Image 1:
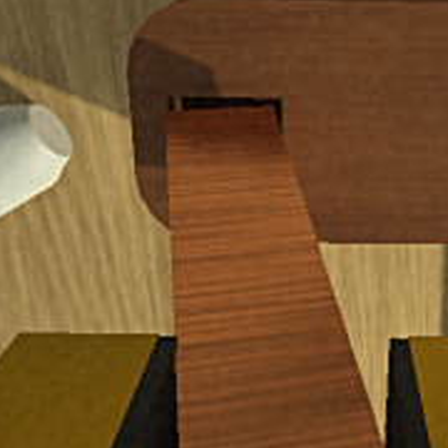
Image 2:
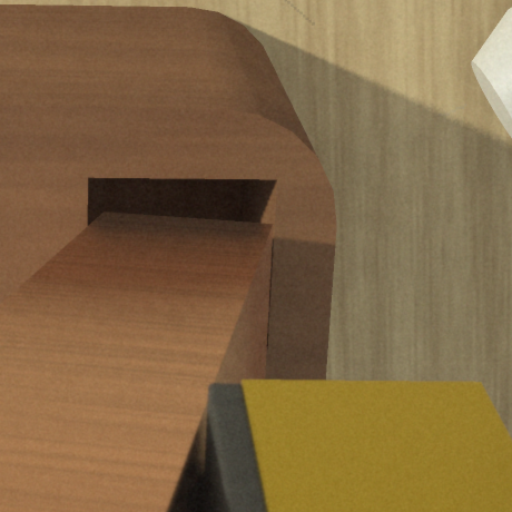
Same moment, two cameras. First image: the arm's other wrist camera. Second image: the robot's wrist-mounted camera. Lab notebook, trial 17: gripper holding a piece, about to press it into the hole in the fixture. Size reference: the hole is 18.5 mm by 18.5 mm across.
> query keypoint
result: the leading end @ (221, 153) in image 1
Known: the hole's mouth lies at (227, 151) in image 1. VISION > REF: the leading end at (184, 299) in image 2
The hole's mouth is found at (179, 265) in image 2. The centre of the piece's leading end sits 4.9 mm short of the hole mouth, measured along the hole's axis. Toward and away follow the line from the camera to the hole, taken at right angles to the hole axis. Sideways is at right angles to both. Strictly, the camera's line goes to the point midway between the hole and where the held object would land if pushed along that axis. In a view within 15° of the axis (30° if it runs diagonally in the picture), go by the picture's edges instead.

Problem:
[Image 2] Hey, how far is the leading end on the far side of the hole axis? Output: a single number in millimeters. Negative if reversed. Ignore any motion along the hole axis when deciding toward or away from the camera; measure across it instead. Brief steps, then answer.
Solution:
Image 2: leading end at (184, 299), hole at (179, 265)
Image 1: leading end at (221, 153), hole at (227, 151)
Let g be the gap along the axis, d the offset away from image 2's camera, and s the offset to the right in image 2
s ≈ 0.0 mm
In image 2 it looks 3.3 mm out along the axis: 0.42 g + 0.91 d = 3.3
In image 1 it looks 0.5 mm out along the axis: 0.33 g - 0.79 d + 0.51 s = 0.5
Solving: g = 4.8 mm, d = 1.4 mm
Answer: +1.4

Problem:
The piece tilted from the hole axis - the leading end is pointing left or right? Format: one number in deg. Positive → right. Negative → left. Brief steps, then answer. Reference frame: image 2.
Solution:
Leading end at (184, 299)
30 mm back along its center line: (128, 399)
If it were straight, that would be at (211, 479)
The difference has a component of 69.3 px left
At about 13.57 px/mm, that's 69.3 / 13.57 = 5.1 mm
Its back end leans asin(5.1 / 30) = 10° that way, so its leading end points right
Answer: +10

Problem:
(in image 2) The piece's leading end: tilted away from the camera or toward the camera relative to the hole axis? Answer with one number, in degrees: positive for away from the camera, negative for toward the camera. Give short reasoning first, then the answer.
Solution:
Leading end at (184, 299)
30 mm back along its center line: (128, 399)
If it were straight, that would be at (211, 479)
The difference has a component of 81.6 px toward the camera
At about 11.94 px/mm, that's 81.6 / 11.94 = 6.8 mm
Its back end leans asin(6.8 / 30) = 13° that way, so its leading end points away from the camera
Answer: +13
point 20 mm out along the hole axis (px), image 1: (208, 195)
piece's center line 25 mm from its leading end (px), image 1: (237, 246)
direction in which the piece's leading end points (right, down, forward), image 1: [-0.23, -0.51, 0.83]
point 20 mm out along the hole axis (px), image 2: (194, 364)
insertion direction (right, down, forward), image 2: [-0.03, -0.29, 0.96]
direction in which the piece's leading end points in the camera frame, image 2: [0.17, -0.09, 0.98]
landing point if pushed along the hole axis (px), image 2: (181, 278)
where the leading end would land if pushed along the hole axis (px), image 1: (225, 144)

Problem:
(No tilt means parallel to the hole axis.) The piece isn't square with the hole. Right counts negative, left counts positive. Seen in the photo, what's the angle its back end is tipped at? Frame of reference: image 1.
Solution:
-16°

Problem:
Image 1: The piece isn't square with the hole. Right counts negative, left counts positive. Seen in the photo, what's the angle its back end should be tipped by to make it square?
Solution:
16°
